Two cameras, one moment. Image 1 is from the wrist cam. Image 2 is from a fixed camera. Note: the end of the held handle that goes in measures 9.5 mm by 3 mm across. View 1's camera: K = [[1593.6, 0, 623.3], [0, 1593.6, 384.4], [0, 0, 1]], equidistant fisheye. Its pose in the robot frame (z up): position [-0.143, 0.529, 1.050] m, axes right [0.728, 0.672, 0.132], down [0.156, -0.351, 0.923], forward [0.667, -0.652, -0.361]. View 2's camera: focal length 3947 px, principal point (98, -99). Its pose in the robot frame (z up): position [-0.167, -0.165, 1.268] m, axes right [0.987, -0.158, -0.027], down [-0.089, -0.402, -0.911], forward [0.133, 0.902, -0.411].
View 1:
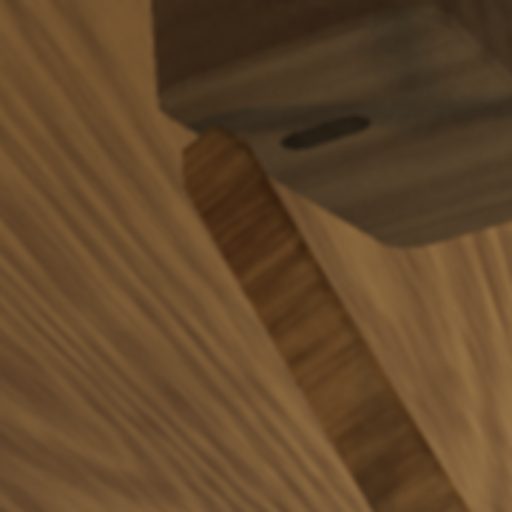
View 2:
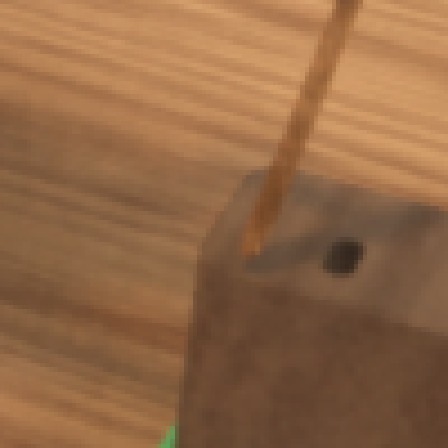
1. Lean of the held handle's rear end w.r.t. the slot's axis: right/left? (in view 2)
right

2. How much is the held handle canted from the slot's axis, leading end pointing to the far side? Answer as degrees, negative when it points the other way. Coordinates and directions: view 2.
-19

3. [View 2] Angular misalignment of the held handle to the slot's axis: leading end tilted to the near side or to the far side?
near side

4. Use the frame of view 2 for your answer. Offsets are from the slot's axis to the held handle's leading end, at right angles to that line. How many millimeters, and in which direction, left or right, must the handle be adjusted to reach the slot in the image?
15.3 mm, right

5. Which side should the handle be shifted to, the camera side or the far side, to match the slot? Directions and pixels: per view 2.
The far side, 6.9 mm.

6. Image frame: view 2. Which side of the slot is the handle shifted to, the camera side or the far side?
The camera side, 6.9 mm.

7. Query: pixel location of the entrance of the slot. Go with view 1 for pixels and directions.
(325, 133)

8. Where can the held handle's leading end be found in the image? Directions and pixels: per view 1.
(200, 139)

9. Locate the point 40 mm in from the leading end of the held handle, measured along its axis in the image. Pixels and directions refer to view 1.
(367, 424)

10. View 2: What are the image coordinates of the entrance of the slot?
(343, 257)

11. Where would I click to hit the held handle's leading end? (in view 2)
(249, 253)

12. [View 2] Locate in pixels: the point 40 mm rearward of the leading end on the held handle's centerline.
(338, 28)

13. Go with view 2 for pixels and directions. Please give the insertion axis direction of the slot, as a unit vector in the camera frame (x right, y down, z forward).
[-0.10, 0.89, 0.45]

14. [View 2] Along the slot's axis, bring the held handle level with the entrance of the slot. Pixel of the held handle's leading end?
(248, 265)

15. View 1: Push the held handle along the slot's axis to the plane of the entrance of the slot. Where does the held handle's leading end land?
(199, 122)
